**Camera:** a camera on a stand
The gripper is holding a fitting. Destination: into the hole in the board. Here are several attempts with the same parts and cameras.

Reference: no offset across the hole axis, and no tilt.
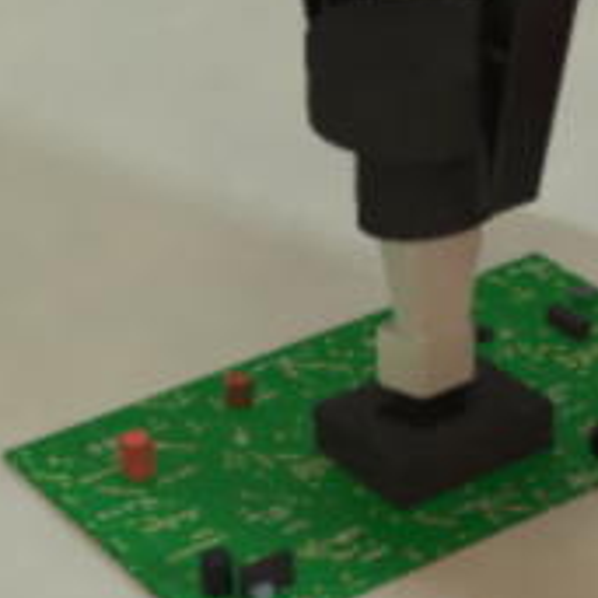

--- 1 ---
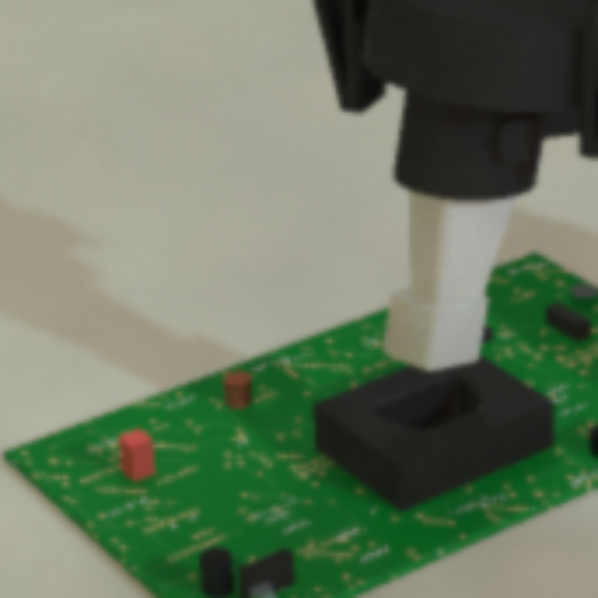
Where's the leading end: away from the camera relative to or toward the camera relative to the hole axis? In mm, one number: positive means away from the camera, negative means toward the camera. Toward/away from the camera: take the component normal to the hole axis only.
-3.1
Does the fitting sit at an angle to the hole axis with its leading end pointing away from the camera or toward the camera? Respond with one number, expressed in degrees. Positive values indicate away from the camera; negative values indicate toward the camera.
-6
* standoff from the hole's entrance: 12.1 mm

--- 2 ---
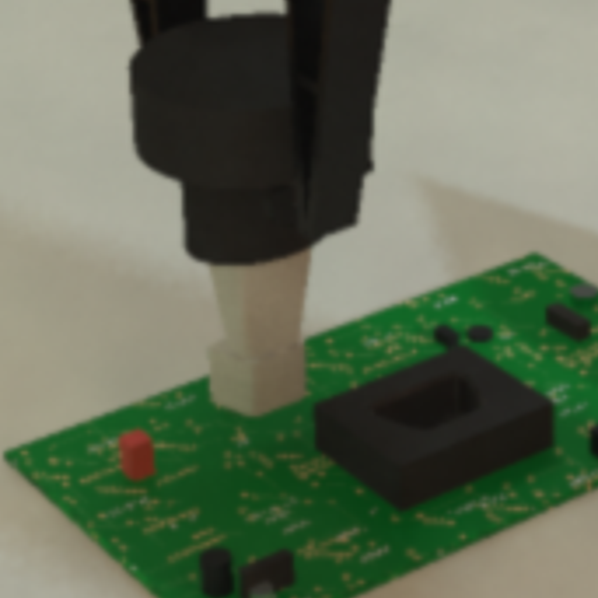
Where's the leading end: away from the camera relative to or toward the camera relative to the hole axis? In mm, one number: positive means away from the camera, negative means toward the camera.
4.0
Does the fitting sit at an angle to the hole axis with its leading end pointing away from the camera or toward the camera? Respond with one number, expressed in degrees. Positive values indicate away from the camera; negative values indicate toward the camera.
1
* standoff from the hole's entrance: 0.3 mm

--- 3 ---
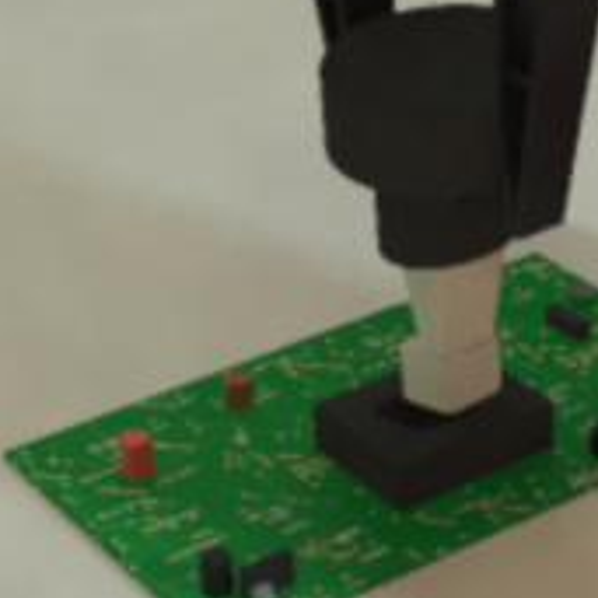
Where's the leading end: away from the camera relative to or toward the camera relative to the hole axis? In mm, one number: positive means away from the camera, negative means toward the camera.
-1.9
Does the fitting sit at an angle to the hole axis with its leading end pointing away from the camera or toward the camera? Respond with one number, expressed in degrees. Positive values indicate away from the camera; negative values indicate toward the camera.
5
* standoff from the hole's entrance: 3.8 mm

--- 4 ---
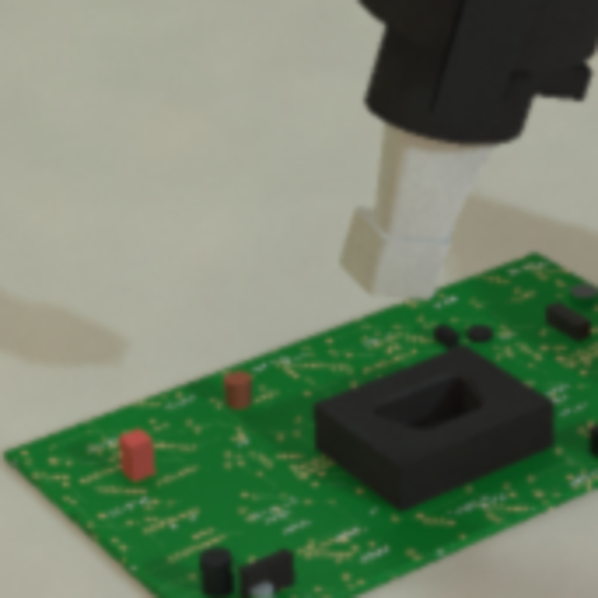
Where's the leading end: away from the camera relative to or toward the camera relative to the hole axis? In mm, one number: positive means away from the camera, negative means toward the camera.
-5.7
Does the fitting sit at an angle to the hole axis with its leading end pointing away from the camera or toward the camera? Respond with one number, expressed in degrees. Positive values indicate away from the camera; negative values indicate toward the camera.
2
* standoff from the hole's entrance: 28.9 mm

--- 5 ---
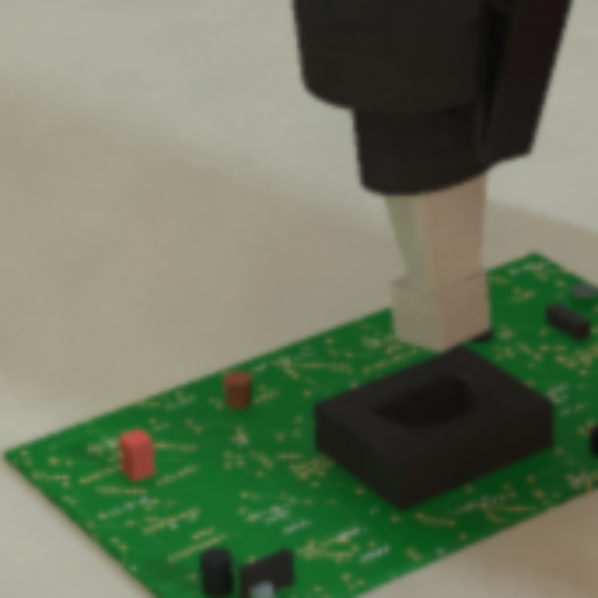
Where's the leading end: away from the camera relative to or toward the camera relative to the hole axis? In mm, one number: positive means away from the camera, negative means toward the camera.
5.2
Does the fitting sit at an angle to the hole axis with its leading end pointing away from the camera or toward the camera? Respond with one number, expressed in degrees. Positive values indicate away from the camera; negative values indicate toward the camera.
0
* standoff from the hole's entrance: 12.5 mm

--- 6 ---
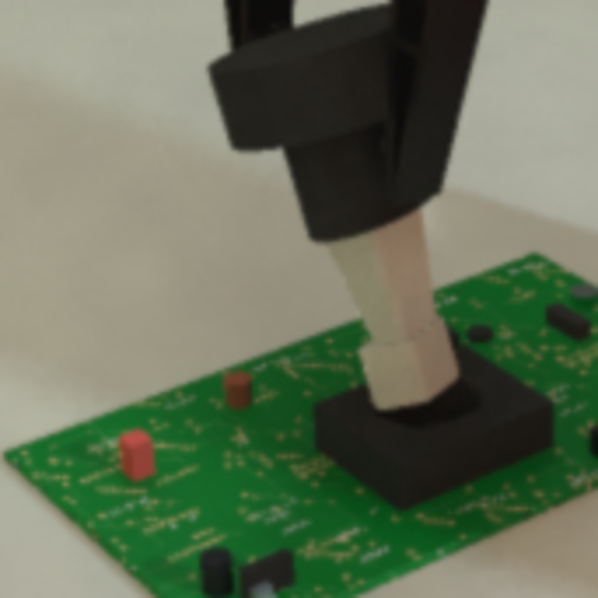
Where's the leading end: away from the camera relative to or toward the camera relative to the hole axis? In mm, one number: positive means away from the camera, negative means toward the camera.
-0.4
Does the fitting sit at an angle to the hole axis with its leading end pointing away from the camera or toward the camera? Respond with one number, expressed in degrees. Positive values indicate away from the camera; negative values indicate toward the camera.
-14
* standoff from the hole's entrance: 3.1 mm
